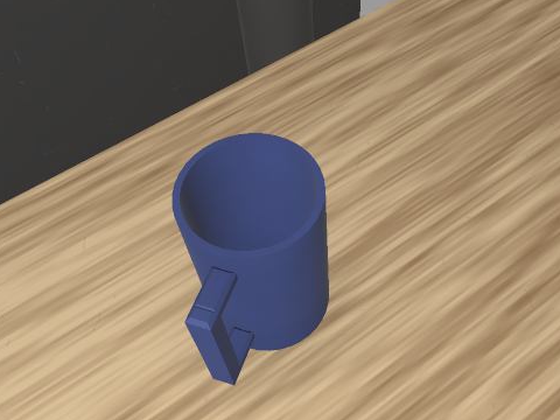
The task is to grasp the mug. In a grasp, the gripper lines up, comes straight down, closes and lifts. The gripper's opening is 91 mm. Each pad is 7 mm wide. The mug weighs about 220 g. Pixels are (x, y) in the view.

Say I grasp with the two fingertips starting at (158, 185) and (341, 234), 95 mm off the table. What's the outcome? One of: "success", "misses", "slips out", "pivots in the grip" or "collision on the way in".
success
